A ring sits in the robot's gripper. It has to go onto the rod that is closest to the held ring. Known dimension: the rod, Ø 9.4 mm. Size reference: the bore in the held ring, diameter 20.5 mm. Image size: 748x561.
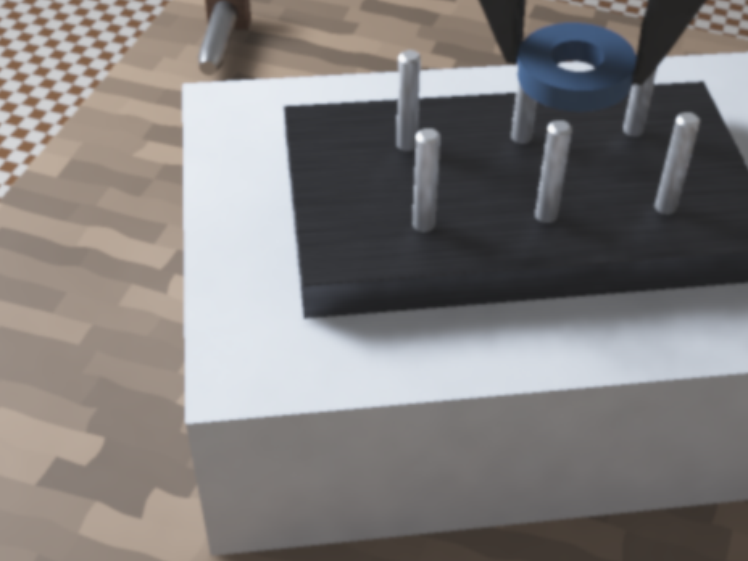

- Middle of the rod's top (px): [560, 125]
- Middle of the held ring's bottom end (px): [574, 77]
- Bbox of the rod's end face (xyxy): [552, 120, 569, 131]
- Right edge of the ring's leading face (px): [633, 83]
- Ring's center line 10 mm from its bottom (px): [577, 55]
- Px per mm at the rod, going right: 2.5
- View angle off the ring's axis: 55 degrees
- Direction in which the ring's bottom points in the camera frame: [0.01, 0.69, 0.73]
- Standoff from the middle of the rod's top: 23.5 mm
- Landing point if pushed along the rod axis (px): [567, 124]
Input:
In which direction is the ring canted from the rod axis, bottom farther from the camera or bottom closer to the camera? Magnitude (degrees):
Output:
0 degrees
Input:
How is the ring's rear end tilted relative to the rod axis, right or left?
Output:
Left
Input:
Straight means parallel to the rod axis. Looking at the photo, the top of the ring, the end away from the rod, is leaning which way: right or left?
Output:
left
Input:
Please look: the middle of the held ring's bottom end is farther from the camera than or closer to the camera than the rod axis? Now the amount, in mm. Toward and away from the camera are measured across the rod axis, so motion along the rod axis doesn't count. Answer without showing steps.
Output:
Farther, 1.4 mm
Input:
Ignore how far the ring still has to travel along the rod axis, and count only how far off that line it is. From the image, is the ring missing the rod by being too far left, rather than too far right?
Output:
No
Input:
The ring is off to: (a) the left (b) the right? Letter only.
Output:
b
